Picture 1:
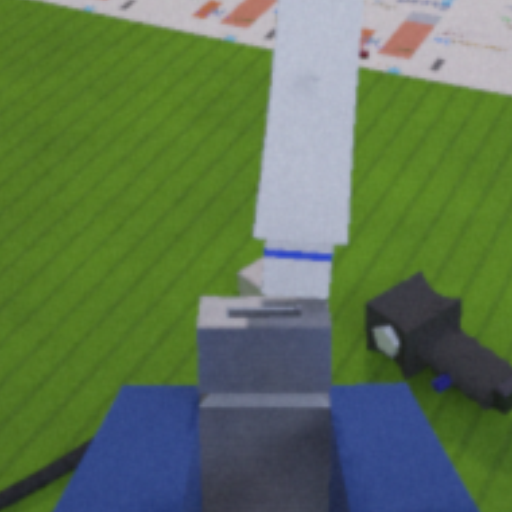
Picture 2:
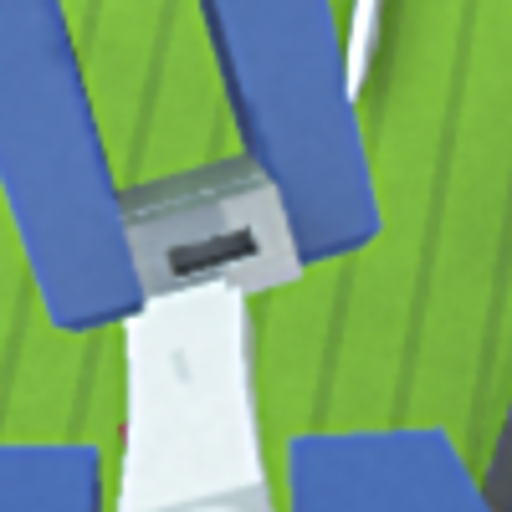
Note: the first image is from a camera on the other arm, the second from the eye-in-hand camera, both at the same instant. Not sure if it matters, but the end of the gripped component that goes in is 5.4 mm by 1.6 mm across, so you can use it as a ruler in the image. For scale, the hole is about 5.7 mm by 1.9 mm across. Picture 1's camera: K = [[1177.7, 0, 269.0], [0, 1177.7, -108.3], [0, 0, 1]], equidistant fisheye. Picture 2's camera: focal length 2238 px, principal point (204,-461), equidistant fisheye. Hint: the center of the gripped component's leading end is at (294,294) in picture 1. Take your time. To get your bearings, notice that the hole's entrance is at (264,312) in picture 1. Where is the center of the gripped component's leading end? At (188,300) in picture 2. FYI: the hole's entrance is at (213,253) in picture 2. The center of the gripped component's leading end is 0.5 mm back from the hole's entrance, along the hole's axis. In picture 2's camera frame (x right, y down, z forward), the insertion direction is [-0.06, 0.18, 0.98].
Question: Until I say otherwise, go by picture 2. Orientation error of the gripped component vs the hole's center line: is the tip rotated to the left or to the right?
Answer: Right
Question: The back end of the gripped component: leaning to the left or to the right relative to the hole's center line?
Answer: Left
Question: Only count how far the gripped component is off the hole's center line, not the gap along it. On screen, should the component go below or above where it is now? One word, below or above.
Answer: above
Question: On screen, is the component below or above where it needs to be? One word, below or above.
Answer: below
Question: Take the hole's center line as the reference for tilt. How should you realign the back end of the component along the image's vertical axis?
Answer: Tilt it up
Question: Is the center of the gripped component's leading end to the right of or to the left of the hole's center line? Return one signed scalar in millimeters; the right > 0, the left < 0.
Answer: -1.7
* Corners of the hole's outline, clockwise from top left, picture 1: (228,307), (299,307), (300,316), (227,316)
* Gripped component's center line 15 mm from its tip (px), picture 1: (310,115)
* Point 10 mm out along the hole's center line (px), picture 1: (263,194)
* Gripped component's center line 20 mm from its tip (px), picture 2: (193,415)
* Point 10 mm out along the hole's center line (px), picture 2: (224,275)
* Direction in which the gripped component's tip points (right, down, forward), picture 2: [-0.02, -0.01, 1.00]
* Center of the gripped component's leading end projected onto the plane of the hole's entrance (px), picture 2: (188,298)
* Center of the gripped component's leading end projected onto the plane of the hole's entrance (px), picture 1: (294,300)
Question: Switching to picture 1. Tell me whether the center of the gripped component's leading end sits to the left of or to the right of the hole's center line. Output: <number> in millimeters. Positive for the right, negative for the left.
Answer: 2.4
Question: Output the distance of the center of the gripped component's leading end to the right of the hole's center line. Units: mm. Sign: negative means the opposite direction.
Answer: 2.4
